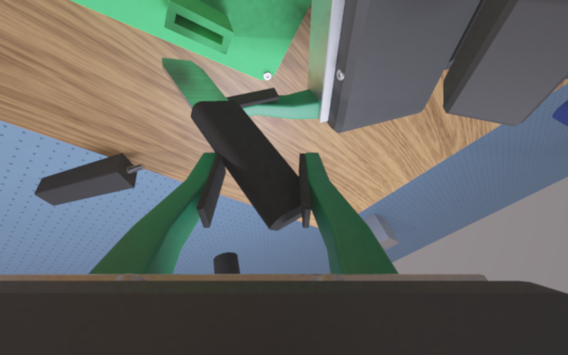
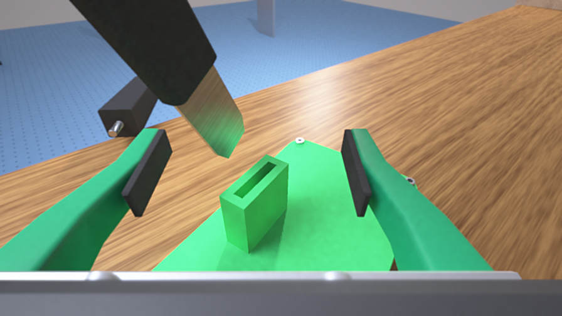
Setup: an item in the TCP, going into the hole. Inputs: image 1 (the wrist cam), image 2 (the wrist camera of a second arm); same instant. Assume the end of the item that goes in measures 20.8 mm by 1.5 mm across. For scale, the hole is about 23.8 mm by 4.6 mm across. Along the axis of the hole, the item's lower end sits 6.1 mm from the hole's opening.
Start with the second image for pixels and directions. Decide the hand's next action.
Swing the item's rear end 17 deg right and 19 deg away from the camera, pivoting on its leading end. Roll it 5 deg clockwise, as seen from its rear end. Shift the item 7.3 mm right and 16.7 mm toward the camera. Then slide it straight in.
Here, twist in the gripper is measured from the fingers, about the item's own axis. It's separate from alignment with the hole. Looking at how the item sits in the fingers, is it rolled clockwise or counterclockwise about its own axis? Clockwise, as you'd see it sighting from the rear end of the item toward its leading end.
clockwise
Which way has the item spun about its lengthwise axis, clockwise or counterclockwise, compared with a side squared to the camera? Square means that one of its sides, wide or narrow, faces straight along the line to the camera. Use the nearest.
counterclockwise
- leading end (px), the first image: (176, 59)
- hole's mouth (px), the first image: (200, 30)
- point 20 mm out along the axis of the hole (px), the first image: (202, 45)
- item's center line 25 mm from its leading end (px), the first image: (199, 89)
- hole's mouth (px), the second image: (256, 178)
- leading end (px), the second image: (236, 144)
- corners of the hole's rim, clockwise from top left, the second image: (233, 193), (268, 161), (276, 165), (242, 198)
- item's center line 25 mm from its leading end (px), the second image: (210, 108)
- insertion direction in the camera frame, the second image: [-0.02, 0.78, 0.62]
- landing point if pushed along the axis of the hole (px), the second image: (237, 155)
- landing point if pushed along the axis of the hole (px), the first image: (177, 54)
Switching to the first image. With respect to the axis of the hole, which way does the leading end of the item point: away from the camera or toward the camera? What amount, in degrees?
8 deg toward
